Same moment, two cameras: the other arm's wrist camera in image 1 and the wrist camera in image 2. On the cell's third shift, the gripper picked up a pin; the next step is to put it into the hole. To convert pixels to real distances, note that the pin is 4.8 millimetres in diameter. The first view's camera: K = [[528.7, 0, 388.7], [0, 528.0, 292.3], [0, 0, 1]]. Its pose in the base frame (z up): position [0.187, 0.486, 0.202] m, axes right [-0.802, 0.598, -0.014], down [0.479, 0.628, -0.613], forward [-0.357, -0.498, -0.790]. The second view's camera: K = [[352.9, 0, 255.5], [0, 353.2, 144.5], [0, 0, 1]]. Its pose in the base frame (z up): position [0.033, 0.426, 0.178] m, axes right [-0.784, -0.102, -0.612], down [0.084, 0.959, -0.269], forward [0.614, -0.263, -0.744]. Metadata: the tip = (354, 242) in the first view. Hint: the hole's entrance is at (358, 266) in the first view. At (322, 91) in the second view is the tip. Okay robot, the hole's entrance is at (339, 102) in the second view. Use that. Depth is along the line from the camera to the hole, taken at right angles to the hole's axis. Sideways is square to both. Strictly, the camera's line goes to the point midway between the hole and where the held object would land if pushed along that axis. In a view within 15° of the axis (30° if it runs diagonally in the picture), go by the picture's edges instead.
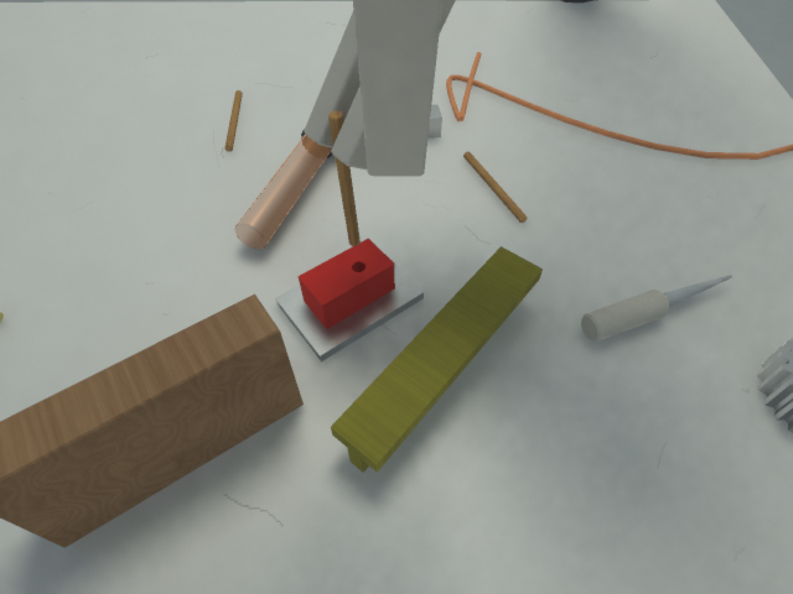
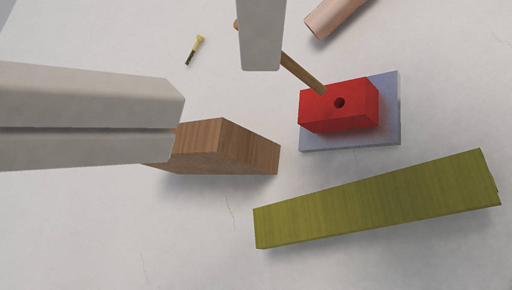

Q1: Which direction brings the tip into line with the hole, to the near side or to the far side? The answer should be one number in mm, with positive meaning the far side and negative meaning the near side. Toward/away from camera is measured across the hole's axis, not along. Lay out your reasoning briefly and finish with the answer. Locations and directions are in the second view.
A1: The second view: tip at (322, 91), hole at (339, 102)
The first view: tip at (354, 242), hole at (358, 266)
Let g be the gap along the axis, d the offset away from the second view's camera, and s the offset downward in the second view
s ≈ 0.6 mm
In the second view it looks 9.6 mm out along the axis: 0.56 g + 0.83 d = 9.6
In the first view it looks -0.7 mm across the axis (right is positive): -0.97 d - 0.22 s = -0.7
Solving: g = 16.3 mm, d = 0.6 mm
Answer: -0.6
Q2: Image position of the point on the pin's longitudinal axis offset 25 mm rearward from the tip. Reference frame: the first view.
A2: (347, 197)
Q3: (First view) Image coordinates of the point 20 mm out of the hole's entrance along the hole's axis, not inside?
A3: (355, 235)
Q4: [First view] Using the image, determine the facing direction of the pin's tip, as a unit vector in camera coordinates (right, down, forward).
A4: [0.05, 0.61, 0.79]
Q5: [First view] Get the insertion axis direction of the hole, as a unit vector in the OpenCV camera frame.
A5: [0.01, 0.61, 0.79]
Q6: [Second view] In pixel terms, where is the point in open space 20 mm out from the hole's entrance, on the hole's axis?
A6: (320, 87)
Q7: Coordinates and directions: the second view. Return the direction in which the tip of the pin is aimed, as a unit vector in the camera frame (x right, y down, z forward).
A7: [0.63, 0.29, 0.72]
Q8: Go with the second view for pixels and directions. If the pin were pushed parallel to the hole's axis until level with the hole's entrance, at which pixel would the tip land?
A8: (337, 103)
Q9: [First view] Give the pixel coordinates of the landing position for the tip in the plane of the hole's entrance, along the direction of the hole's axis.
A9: (357, 267)
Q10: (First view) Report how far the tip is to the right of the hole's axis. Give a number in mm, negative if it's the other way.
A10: -0.7
